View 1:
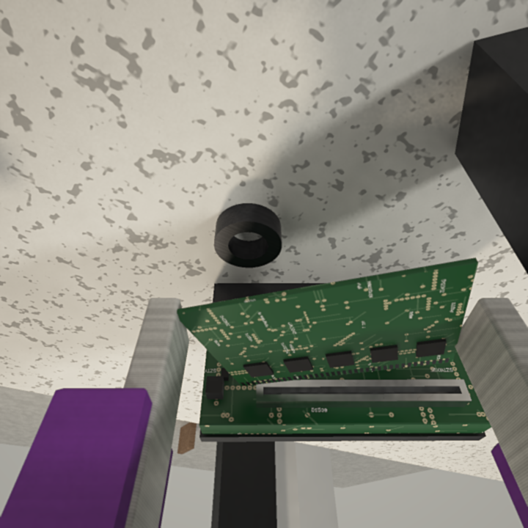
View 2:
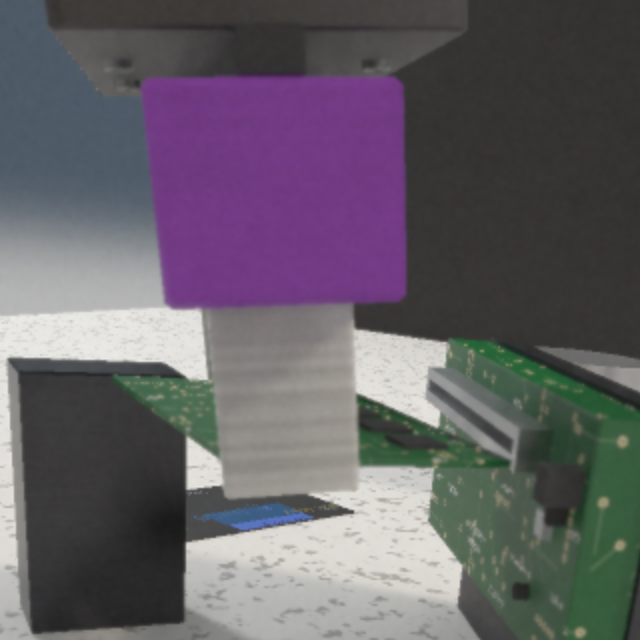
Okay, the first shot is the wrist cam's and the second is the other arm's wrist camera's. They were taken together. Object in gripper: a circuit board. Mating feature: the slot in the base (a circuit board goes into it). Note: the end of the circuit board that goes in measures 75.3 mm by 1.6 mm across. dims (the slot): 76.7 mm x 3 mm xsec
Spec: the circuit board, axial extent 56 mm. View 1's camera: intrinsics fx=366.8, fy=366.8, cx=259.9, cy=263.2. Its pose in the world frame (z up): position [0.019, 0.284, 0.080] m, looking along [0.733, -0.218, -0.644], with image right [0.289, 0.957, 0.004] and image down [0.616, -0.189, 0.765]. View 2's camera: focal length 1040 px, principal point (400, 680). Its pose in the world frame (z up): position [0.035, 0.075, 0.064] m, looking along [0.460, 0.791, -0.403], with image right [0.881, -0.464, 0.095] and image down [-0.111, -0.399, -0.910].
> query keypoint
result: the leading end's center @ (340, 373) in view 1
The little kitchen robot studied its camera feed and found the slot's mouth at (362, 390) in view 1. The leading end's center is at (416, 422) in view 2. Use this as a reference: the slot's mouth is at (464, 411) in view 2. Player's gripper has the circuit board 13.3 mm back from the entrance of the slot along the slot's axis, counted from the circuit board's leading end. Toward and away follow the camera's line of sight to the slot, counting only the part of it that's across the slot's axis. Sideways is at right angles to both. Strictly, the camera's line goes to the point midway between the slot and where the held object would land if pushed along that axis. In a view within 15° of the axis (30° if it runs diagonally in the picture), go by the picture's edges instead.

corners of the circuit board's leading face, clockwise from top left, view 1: (245, 381), (446, 358), (447, 362), (245, 386)
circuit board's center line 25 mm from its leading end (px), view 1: (330, 343)
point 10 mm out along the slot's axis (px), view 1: (367, 379)
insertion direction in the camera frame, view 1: [0.00, 0.64, 0.76]
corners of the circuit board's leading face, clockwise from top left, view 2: (346, 387), (507, 457), (506, 466), (346, 394)
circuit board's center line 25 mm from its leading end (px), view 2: (311, 418)
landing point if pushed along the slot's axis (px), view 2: (475, 425)
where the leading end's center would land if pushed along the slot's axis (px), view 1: (334, 387)
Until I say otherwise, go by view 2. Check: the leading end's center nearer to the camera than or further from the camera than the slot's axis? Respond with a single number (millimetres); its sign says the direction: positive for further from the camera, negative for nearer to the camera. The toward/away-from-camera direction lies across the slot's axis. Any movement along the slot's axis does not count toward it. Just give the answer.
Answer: -10
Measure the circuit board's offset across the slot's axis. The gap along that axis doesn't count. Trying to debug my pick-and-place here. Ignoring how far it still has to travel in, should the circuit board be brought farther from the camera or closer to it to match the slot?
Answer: Farther
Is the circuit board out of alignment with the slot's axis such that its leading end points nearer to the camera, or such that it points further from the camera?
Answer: further
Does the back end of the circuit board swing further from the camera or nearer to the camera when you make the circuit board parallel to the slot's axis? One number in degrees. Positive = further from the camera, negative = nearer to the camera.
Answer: 16.9
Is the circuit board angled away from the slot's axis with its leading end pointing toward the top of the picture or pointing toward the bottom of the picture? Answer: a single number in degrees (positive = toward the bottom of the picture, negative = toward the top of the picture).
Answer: -1.4
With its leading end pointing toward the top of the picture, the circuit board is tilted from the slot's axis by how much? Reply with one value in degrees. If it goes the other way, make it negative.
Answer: 1.4
